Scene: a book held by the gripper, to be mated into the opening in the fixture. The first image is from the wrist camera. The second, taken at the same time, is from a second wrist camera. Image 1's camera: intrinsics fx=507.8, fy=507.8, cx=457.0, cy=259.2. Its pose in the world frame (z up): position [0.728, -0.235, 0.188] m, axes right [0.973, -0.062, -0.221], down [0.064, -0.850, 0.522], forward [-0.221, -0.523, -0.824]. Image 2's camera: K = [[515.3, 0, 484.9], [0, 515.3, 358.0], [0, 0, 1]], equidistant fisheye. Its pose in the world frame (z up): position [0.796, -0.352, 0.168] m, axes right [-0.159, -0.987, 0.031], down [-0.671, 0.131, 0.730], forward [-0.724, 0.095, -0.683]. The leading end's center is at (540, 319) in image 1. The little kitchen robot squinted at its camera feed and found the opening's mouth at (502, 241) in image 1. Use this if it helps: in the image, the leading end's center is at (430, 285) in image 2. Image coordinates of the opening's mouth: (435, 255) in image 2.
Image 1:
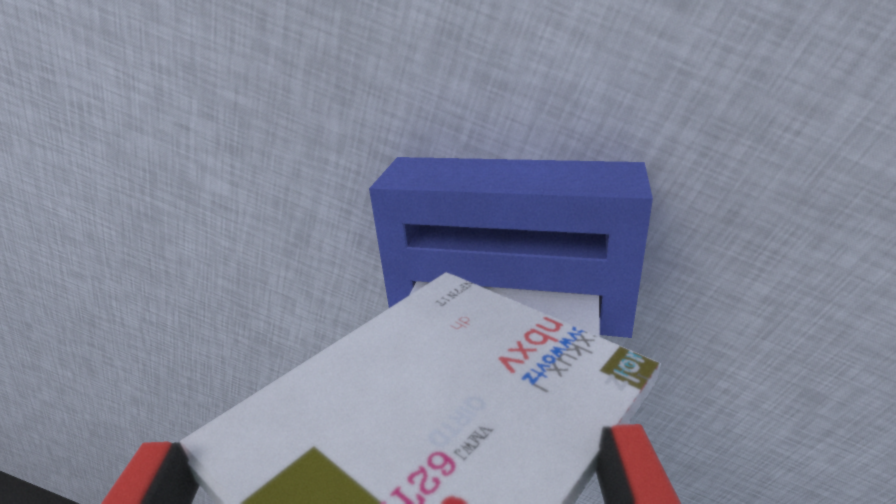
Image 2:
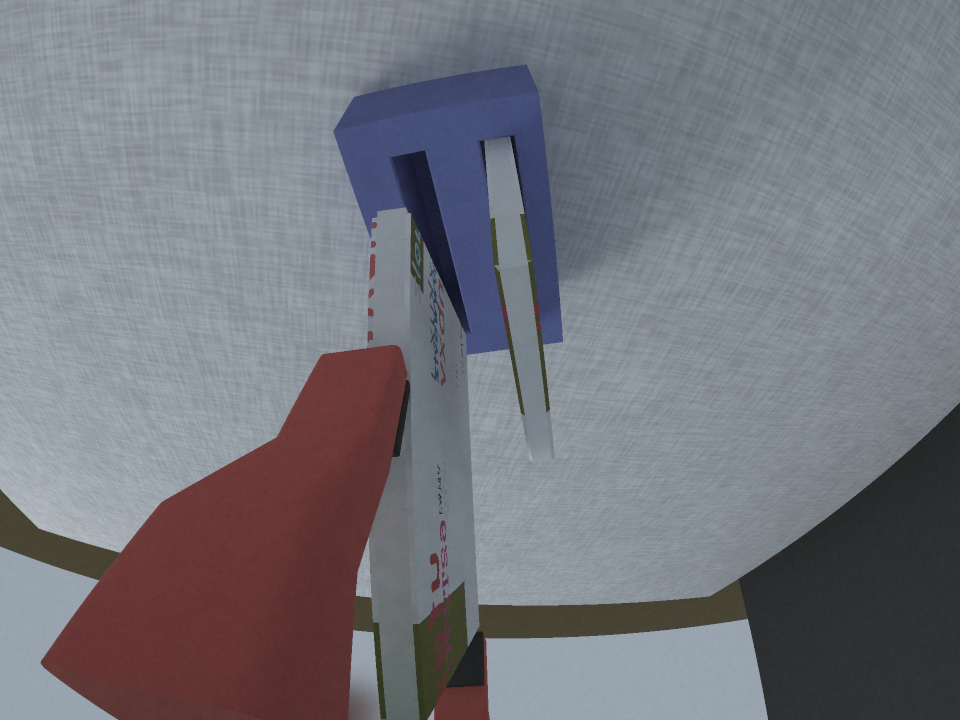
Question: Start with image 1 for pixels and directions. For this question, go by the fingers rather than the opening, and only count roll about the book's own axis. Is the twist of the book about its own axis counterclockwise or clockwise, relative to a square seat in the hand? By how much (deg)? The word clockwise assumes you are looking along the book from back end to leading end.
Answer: 1° clockwise
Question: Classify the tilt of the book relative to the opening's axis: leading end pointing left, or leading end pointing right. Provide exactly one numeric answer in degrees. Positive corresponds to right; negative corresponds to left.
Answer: 27
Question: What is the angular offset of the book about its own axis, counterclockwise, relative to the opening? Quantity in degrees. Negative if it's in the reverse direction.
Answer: -2
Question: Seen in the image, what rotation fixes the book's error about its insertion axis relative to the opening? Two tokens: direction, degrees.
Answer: anticlockwise 2
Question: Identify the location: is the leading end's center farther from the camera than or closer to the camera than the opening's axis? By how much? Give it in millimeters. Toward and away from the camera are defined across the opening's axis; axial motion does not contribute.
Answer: 1.1 mm farther
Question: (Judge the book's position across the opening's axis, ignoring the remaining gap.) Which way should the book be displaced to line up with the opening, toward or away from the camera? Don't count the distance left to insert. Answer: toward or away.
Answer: toward
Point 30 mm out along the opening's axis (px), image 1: (487, 289)
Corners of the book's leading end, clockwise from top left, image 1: (450, 273), (659, 362), (655, 378), (450, 287)
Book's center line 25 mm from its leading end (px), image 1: (489, 365)
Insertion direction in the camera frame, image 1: [0.22, -0.52, 0.82]
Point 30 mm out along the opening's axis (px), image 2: (431, 317)
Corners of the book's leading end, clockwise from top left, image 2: (378, 212), (406, 209), (462, 330), (444, 332)
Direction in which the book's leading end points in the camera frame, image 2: [-0.05, -0.96, 0.28]
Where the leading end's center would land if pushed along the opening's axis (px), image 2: (436, 209)
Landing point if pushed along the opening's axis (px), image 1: (549, 254)
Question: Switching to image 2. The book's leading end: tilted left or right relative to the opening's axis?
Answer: Left
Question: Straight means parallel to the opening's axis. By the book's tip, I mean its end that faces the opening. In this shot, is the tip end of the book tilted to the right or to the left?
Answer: It's tilted to the left.
